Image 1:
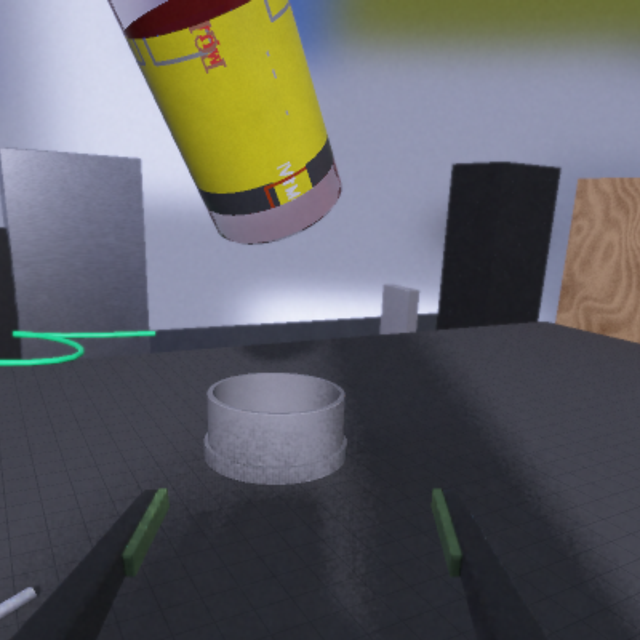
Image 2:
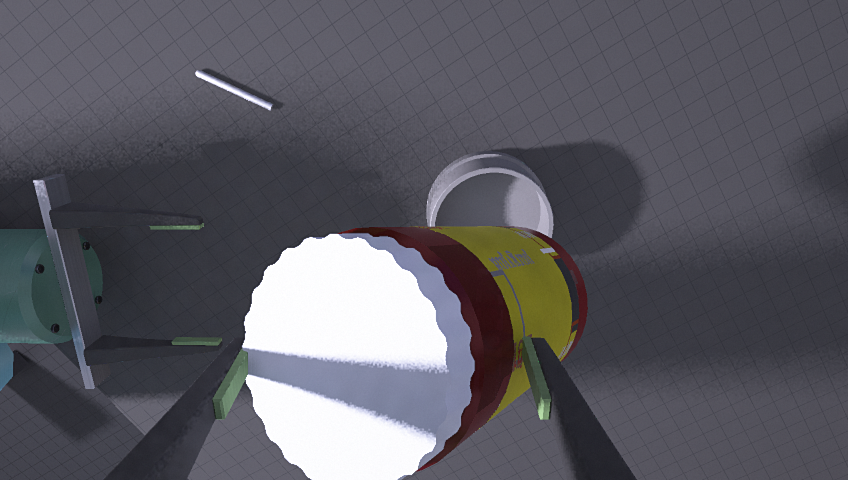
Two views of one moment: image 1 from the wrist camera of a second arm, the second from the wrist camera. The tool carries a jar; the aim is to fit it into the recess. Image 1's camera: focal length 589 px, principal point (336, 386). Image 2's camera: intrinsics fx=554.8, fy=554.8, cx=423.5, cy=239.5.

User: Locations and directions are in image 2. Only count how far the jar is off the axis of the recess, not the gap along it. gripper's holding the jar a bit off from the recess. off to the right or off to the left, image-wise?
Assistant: to the left
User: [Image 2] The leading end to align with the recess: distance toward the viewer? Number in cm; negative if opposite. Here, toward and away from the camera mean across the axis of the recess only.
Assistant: -0.1
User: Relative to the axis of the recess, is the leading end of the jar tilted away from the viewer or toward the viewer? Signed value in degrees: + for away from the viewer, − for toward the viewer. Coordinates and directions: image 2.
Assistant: 27.4
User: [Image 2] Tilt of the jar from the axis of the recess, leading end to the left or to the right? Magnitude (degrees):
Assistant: right, 21.0°
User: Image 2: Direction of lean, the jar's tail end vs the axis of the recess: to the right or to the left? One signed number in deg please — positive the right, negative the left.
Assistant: -21.0
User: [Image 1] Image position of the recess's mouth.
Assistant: (277, 391)
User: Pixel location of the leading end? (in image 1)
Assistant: (279, 207)
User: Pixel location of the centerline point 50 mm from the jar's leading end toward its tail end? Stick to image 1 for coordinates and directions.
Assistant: (238, 99)
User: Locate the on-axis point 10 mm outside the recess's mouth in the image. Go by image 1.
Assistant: (277, 372)
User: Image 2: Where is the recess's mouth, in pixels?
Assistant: (491, 228)
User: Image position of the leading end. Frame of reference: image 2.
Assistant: (513, 300)
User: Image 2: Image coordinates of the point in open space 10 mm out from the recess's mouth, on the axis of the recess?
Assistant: (493, 234)
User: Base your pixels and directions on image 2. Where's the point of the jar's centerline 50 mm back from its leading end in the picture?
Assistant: (462, 318)
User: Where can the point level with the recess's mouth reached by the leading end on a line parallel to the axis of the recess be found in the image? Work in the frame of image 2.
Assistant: (489, 227)
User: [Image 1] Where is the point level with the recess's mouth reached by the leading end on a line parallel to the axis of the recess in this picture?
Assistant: (276, 391)
